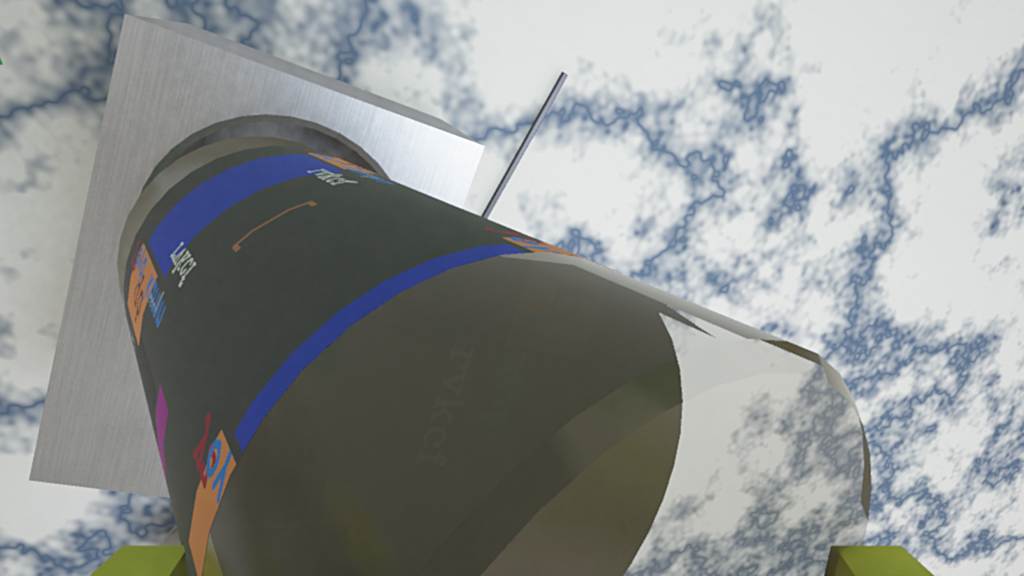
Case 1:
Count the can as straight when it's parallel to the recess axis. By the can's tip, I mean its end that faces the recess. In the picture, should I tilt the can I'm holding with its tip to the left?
No
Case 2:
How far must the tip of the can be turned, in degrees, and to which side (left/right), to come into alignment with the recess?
17.0 degrees, right
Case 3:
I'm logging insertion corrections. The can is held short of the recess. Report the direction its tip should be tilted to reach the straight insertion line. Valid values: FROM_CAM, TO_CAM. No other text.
TO_CAM
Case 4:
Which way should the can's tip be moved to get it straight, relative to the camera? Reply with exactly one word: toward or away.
toward
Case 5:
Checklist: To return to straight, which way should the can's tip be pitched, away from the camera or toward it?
The tip should be pitched 6.4° toward the camera.
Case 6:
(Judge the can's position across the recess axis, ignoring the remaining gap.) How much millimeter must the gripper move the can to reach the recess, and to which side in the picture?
3 mm to the right
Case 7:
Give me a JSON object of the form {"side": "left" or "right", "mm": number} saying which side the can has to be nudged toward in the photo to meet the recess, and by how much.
{"side": "right", "mm": 3}
